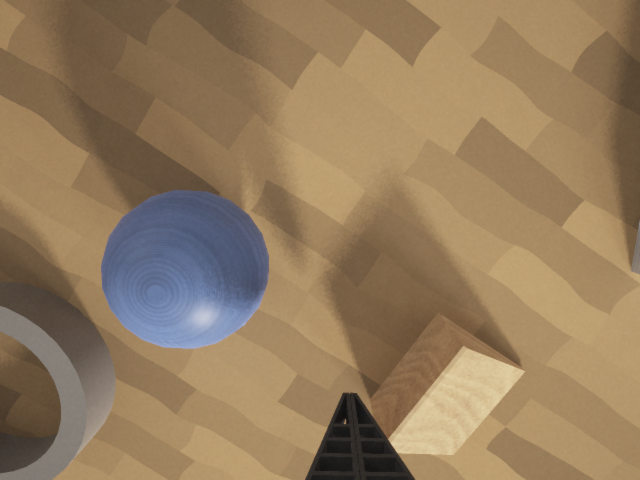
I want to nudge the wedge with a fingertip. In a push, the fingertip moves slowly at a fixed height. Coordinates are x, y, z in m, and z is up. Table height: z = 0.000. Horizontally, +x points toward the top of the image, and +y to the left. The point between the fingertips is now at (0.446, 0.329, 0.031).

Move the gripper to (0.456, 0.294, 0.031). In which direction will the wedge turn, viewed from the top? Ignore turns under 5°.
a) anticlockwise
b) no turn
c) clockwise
c
